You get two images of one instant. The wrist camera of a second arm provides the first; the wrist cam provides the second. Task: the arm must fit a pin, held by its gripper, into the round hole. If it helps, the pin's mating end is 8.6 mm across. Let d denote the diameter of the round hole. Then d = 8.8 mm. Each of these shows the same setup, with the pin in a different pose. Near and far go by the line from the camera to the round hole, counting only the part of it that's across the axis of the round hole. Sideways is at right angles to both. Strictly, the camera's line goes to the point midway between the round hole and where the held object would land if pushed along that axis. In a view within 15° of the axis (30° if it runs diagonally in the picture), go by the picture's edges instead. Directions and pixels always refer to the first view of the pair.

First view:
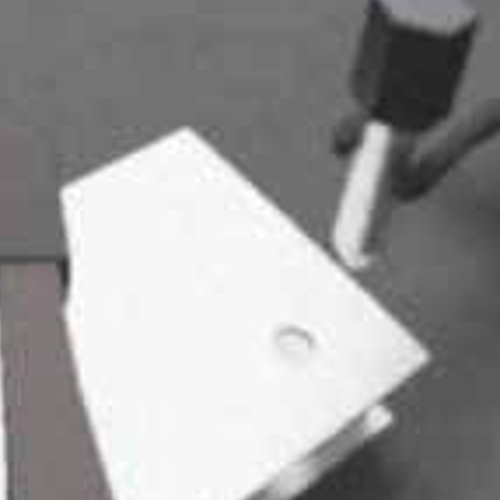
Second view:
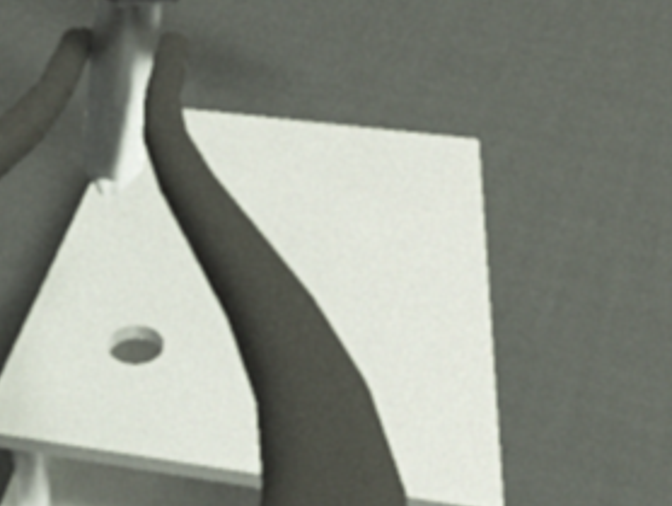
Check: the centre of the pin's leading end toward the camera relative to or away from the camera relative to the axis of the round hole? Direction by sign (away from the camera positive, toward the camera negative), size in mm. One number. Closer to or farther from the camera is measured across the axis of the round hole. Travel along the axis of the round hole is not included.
-2
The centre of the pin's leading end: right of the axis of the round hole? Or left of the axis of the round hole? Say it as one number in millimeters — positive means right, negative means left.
3
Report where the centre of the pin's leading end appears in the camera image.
(352, 262)
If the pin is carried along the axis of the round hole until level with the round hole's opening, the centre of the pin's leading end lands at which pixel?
(306, 357)

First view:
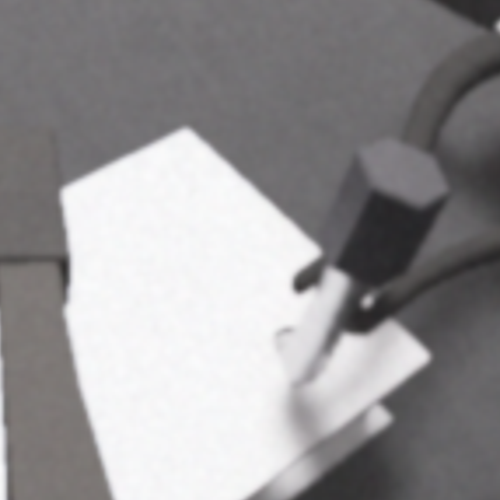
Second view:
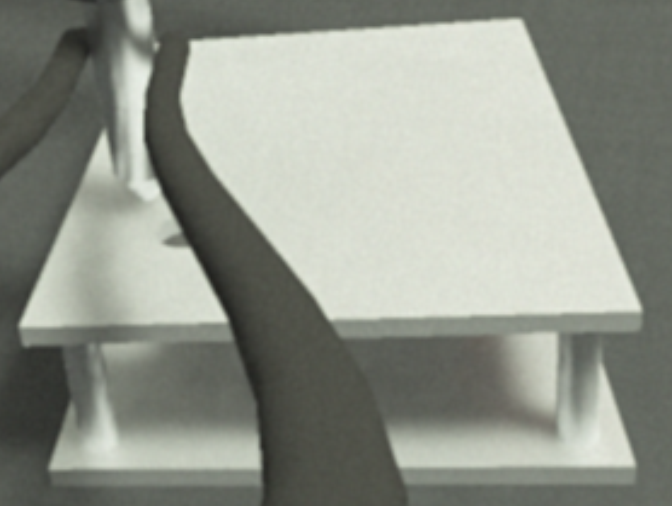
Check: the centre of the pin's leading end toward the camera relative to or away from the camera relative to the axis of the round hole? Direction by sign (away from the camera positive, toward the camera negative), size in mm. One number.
-9
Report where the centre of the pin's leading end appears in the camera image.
(292, 382)
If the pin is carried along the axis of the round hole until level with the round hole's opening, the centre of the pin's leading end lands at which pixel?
(289, 387)

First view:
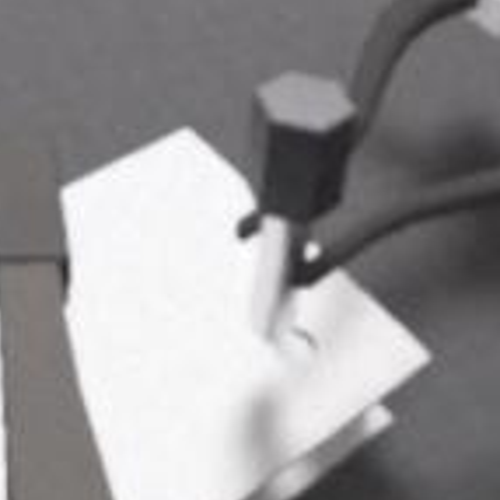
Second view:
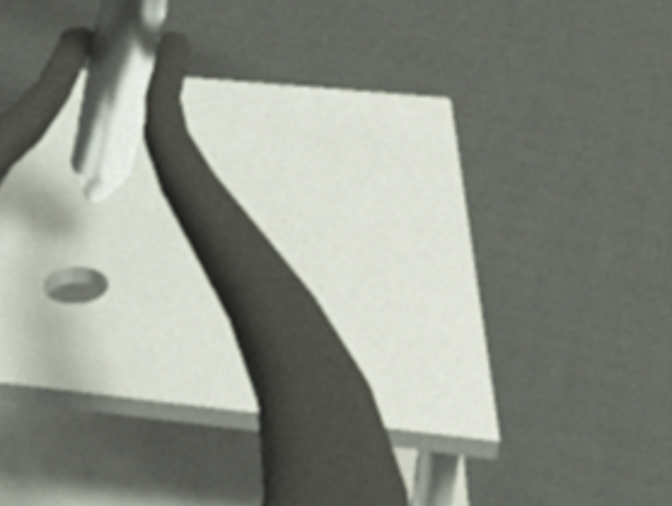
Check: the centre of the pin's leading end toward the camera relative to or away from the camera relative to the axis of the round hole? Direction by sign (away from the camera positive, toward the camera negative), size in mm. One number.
-9
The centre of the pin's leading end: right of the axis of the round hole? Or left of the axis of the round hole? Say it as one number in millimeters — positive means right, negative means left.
-5
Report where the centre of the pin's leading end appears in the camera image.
(267, 342)
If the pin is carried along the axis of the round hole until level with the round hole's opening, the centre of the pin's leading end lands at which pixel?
(255, 368)
